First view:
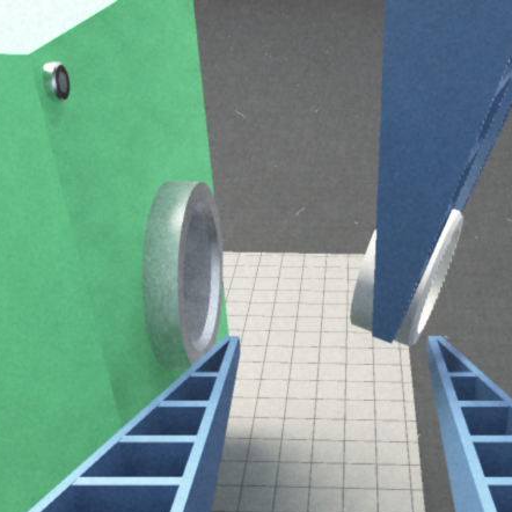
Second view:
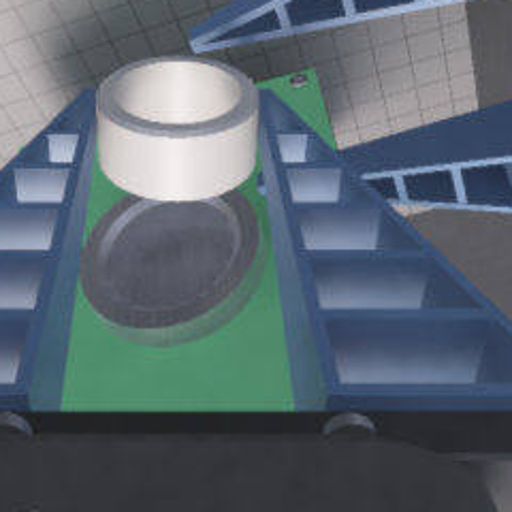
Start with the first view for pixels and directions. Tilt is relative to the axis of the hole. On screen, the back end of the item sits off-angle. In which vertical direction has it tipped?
Down

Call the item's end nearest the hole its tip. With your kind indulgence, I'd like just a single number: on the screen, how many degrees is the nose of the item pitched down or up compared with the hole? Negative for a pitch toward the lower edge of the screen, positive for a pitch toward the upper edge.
+17.6°

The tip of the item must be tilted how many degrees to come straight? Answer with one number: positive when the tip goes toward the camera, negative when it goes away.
+10.5°

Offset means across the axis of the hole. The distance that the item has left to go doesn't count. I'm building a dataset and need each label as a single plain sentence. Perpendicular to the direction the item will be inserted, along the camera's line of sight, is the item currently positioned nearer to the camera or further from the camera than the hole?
It is positioned nearer to the camera.

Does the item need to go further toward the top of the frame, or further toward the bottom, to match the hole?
Further toward the bottom
